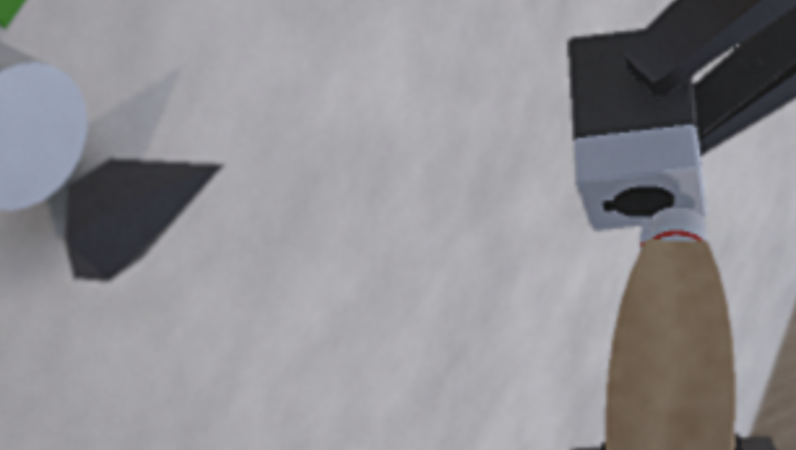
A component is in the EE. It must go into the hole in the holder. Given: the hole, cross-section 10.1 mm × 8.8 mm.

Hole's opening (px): x=643, y=201
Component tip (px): x=678, y=222
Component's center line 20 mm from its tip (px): x=674, y=349
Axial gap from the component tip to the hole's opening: 3 mm
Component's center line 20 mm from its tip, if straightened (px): x=691, y=354
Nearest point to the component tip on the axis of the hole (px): x=645, y=218
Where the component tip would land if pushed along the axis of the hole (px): x=676, y=206
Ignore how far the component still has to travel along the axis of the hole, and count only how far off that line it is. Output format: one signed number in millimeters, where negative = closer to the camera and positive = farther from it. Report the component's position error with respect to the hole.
2
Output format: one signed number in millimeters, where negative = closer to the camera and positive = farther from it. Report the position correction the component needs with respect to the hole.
-2
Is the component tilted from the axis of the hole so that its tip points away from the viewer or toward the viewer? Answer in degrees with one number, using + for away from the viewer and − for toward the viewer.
+5.1
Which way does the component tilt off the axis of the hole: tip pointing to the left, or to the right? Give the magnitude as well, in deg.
6.0 deg right
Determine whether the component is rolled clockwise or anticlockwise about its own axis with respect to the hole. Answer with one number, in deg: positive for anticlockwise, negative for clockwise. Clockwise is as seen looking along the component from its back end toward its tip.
-4.8
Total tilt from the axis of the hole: 7.9 deg
